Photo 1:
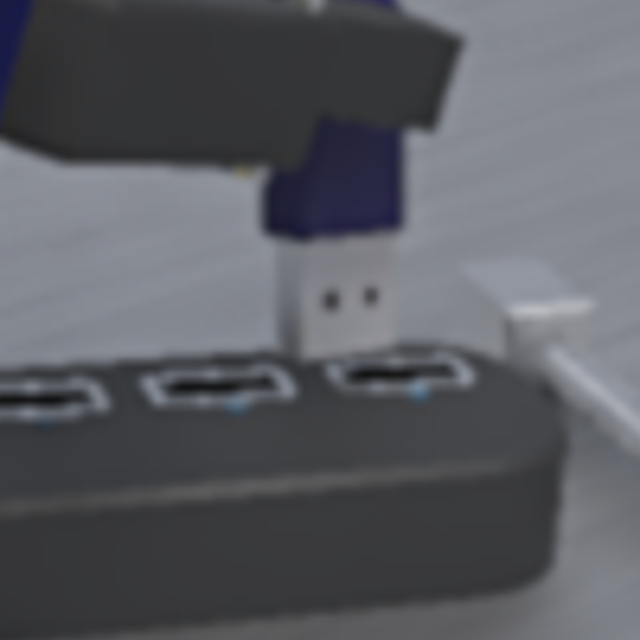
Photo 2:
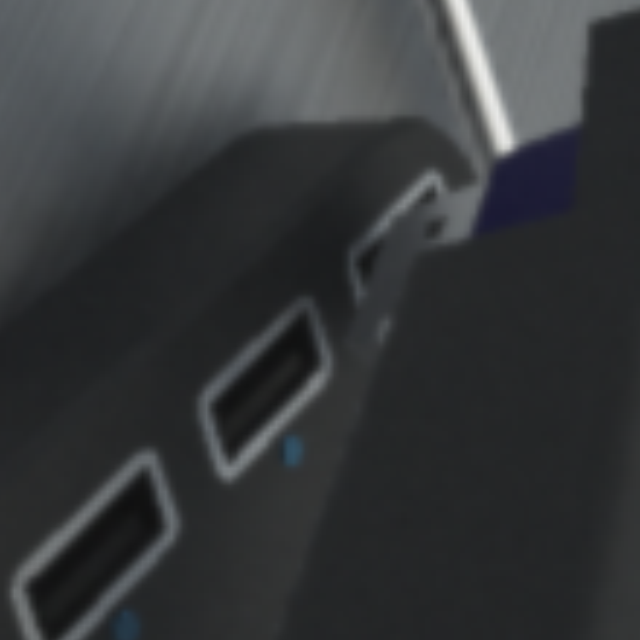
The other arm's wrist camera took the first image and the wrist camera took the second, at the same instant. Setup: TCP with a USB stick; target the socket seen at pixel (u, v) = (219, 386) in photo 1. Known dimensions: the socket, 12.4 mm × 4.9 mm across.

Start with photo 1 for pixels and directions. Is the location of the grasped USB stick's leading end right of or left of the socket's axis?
right
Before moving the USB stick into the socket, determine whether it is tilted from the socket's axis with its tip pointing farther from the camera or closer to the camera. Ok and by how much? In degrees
15° closer
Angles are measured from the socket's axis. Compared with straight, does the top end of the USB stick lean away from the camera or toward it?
away
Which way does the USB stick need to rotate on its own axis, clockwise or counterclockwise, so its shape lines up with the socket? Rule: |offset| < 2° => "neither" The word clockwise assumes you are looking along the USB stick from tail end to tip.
clockwise
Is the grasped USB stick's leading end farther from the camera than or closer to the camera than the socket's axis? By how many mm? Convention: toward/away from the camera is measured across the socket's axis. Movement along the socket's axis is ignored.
4 mm farther
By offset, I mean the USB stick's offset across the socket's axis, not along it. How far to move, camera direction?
4 mm toward the camera.
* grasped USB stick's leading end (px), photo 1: [336, 354]
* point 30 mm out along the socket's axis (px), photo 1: [237, 96]
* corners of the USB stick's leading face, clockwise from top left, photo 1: [275, 358], [366, 345], [396, 349], [305, 362]
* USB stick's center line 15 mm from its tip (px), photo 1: [333, 203]
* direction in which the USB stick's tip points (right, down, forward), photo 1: [0.01, 0.99, 0.16]
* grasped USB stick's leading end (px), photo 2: [386, 295]
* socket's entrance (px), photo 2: [267, 384]
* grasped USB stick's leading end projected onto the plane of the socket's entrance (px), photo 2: [356, 296]
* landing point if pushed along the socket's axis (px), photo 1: [334, 378]
